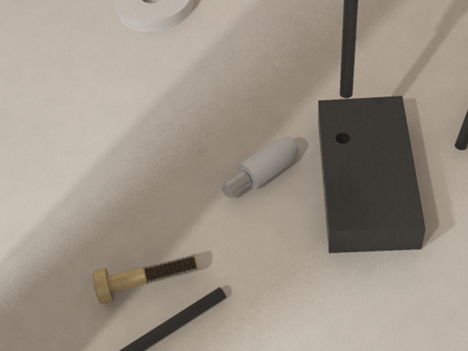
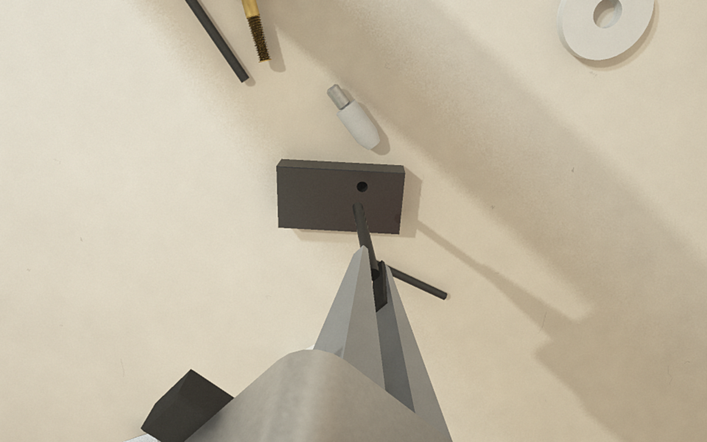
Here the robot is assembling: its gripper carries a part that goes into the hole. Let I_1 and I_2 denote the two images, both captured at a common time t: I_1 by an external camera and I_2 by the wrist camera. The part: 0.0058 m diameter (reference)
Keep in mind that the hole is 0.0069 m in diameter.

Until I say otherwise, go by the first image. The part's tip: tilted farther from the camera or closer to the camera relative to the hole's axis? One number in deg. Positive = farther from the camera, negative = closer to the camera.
-6.6
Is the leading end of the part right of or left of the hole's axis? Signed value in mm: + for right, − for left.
1
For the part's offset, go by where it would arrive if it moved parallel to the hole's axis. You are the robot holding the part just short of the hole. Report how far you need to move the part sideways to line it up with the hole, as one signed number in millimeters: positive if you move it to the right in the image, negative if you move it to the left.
-1 mm
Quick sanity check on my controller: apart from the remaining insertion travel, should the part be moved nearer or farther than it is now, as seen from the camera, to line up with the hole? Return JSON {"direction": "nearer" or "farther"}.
{"direction": "farther"}
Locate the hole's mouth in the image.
x=342, y=138
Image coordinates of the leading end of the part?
x=346, y=93
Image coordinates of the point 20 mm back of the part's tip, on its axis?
x=348, y=57
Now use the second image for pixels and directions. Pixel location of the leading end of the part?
x=357, y=207
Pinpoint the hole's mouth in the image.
x=362, y=186
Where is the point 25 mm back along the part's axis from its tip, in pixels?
x=362, y=227
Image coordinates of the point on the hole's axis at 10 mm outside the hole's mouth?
x=361, y=192
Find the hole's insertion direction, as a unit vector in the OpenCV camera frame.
[0.03, -0.40, 0.91]
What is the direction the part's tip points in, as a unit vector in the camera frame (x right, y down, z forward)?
[-0.08, -0.43, 0.90]
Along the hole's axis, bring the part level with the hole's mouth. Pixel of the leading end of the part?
x=358, y=187
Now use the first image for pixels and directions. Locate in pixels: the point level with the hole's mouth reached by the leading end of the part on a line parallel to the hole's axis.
x=344, y=141
